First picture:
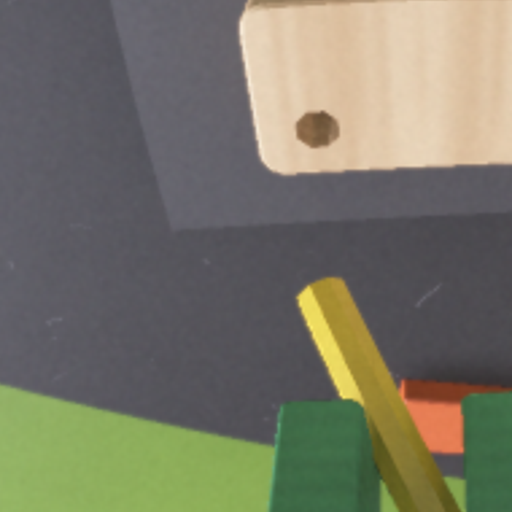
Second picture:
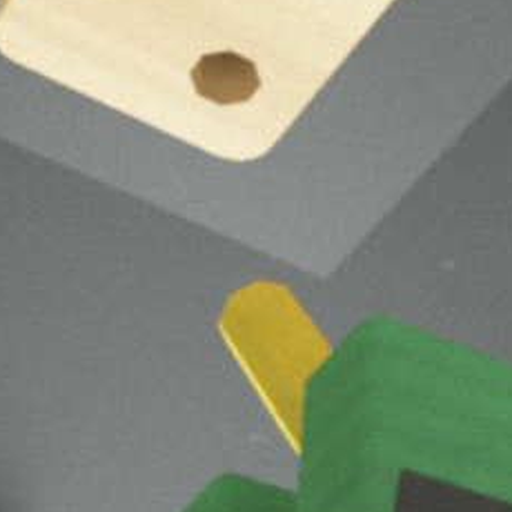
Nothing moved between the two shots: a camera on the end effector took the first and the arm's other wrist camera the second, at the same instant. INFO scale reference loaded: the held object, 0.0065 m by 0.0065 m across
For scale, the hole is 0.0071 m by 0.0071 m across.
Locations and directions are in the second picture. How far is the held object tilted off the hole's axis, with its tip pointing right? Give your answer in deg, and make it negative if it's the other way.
-23

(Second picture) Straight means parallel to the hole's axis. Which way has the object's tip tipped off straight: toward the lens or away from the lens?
Away from the lens, by 15°.

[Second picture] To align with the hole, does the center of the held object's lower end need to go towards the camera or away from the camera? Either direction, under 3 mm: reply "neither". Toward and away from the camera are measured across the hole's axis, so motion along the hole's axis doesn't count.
neither
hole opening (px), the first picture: [317, 129]
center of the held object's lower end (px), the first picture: [321, 293]
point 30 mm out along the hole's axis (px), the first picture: [304, 257]
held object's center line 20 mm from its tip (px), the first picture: [382, 420]
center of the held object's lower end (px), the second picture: [256, 314]
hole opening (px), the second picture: [225, 78]
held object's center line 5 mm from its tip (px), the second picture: [278, 345]
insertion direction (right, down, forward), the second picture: [-0.08, -0.67, 0.74]
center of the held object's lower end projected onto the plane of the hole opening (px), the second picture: [271, 85]
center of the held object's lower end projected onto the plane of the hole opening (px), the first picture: [331, 151]

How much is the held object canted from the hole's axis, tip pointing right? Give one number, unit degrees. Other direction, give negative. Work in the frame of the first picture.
-25
